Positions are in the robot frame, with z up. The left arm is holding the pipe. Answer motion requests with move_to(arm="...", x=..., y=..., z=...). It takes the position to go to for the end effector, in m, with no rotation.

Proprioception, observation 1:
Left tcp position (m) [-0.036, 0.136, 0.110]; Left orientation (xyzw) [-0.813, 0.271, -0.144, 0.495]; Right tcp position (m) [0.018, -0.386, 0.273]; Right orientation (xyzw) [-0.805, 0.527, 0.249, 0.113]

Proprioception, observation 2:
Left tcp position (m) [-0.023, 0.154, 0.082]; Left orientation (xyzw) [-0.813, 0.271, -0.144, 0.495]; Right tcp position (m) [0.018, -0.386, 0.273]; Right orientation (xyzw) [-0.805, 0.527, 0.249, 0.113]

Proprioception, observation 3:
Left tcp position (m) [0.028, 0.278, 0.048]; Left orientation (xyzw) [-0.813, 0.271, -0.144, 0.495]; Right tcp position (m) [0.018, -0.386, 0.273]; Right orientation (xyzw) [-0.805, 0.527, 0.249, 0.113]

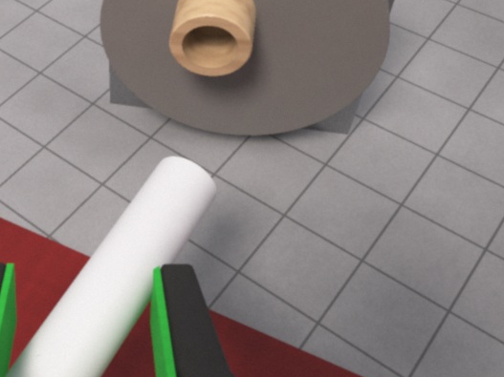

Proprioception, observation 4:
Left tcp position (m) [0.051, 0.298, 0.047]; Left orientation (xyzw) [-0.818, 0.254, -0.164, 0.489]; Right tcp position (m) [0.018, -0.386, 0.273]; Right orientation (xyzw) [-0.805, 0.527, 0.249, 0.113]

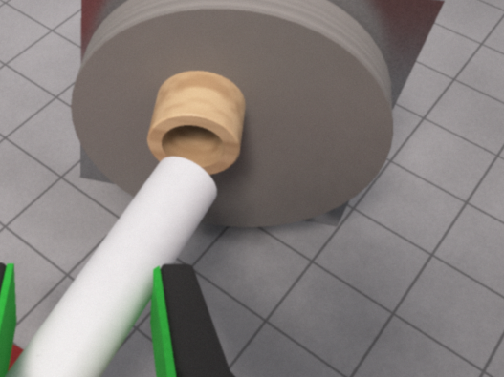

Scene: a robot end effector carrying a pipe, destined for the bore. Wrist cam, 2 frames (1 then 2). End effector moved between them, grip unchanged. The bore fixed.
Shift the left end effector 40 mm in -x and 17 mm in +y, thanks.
move_to(arm="left", x=0.011, y=0.315, z=0.047)
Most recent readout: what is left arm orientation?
[-0.818, 0.254, -0.164, 0.489]
